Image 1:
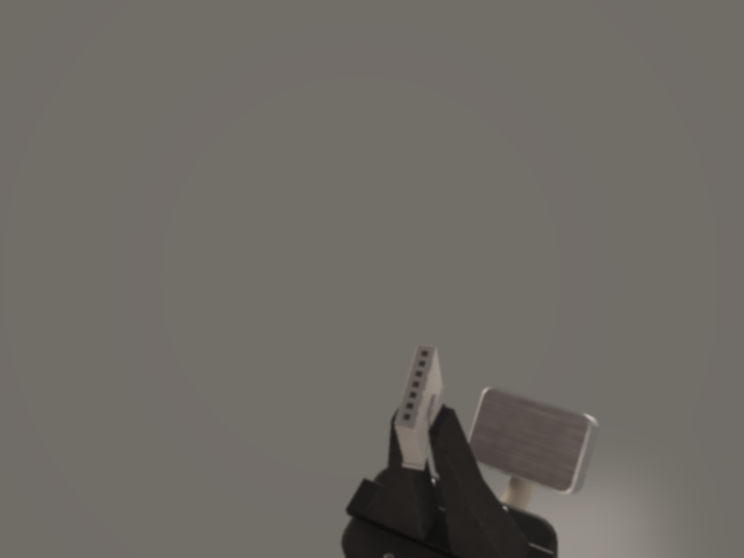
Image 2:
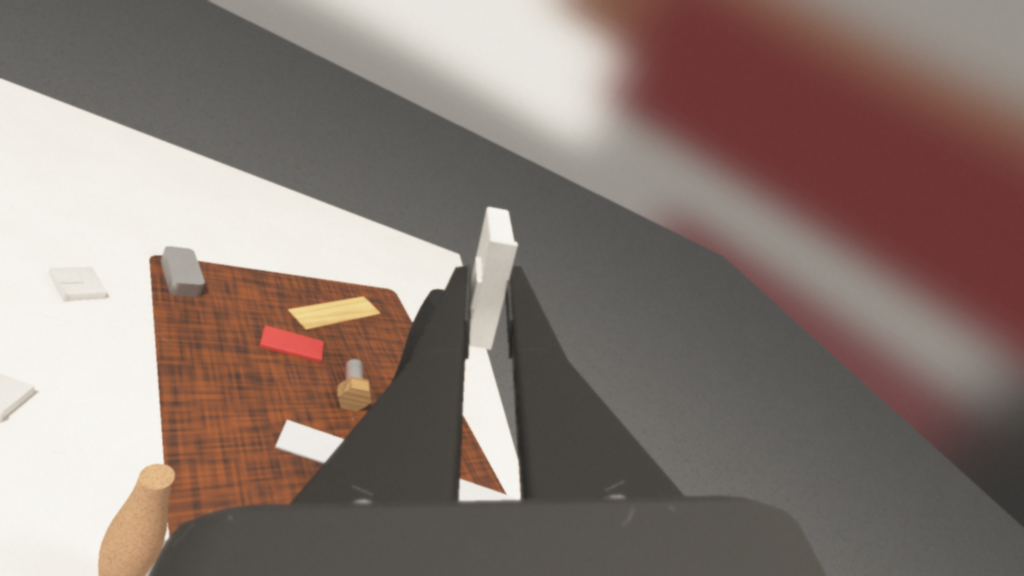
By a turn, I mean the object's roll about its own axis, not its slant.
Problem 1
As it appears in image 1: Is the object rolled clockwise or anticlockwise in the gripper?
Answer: Anticlockwise
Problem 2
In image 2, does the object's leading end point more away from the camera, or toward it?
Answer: Away
